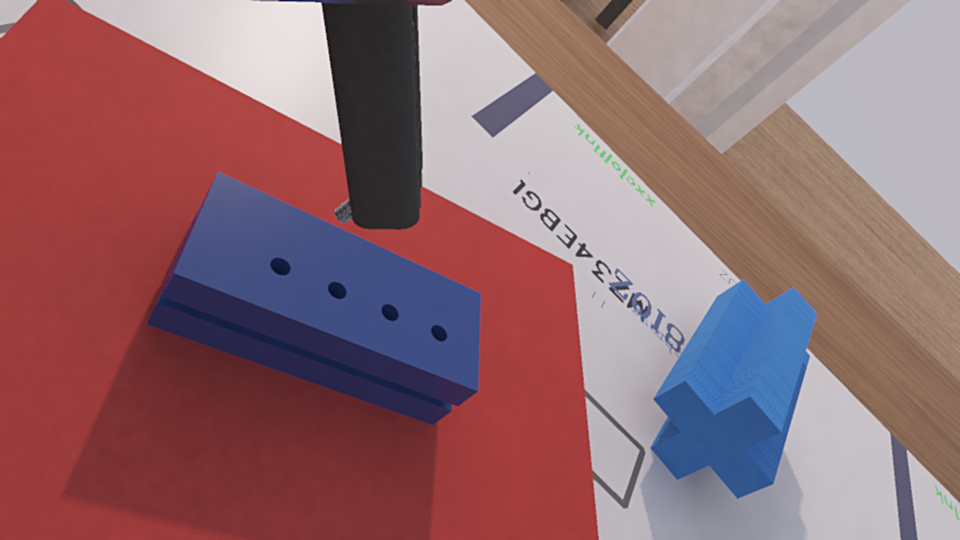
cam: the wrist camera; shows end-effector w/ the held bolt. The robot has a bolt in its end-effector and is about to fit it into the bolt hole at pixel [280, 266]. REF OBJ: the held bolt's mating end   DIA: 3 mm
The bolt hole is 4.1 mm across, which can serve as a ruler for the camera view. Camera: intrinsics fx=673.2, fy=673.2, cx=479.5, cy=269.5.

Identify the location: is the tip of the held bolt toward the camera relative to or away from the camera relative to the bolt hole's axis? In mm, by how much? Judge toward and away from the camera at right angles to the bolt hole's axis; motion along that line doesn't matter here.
3.7 mm toward
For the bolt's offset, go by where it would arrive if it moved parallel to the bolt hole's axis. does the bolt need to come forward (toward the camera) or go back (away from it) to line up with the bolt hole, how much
back, 3.7 mm
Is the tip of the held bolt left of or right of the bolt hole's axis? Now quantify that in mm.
3.3 mm right
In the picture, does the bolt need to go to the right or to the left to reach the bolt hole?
It needs to go to the left.
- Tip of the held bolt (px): (341, 215)
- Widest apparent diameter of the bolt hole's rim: 22 px
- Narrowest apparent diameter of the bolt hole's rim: 16 px
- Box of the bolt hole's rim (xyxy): [270, 257, 290, 275]
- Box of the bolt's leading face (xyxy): [333, 207, 348, 223]
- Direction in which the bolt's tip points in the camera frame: [-0.72, 0.42, 0.54]
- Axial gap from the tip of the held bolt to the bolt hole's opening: 23.3 mm
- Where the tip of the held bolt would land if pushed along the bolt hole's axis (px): (286, 288)
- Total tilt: 12°
